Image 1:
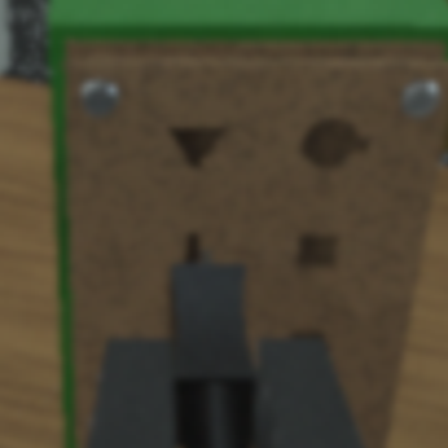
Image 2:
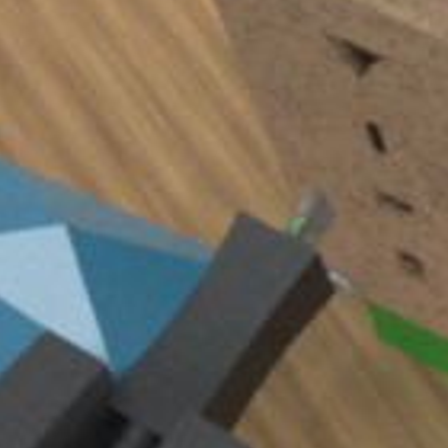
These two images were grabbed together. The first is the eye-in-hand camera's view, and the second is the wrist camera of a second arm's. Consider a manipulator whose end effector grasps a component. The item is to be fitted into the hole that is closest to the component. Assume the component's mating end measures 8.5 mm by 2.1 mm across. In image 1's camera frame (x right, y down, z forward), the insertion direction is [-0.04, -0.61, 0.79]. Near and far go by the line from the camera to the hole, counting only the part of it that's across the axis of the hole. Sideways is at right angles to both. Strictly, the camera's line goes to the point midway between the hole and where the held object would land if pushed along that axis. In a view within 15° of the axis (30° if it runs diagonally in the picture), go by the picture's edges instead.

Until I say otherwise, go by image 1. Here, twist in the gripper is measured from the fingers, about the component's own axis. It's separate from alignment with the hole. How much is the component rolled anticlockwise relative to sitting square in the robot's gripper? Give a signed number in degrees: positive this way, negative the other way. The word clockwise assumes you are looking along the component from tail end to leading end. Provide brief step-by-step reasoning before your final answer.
Across its leading end, its midline runs from (199, 269) to (211, 269)
Square in the fingers, that would run from (199, 269) to (211, 269)
So it's rolled about 0°
So: 0
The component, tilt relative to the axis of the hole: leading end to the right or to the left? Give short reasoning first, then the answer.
Leading end at (205, 269)
30 mm back along its center line: (212, 382)
If it were straight, that would be at (219, 380)
The difference has a component of 7.6 px to the left
At about 6.86 px/mm, that's 7.6 / 6.86 = 1.1 mm
Its tail end leans asin(1.1 / 30) = 2° that way, so its leading end points to the right
So: right
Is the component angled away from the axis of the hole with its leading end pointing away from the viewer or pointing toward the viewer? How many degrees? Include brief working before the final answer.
If it were straight, the component would be seen about 33° from end-on
It's seen about 33° from end-on
Its tail end leans 33 - 33 = 0°
So: 0°
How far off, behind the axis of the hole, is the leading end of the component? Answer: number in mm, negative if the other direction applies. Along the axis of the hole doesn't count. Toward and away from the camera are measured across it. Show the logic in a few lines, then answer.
Image 1: leading end at (205, 269), hole at (192, 253)
Image 2: leading end at (324, 202), hole at (376, 138)
Let g be the gap along the axis, d the offset away from image 1's camera, and s the offset to the right in image 1
s ≈ 1.9 mm
In image 1 it looks 2.9 mm out along the axis: 0.53 g + 0.85 d - 0.01 s = 2.9
In image 2 it looks 10.8 mm out along the axis: 0.93 g + 0.31 d - 0.18 s = 10.8
Solving: g = 13.7 mm, d = -5.1 mm
So: -5.1
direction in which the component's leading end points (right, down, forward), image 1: [0.00, -0.62, 0.79]
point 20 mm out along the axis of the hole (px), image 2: (297, 255)
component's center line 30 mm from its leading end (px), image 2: (188, 393)
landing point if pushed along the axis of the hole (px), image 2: (378, 122)
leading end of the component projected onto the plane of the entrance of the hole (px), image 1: (200, 228)
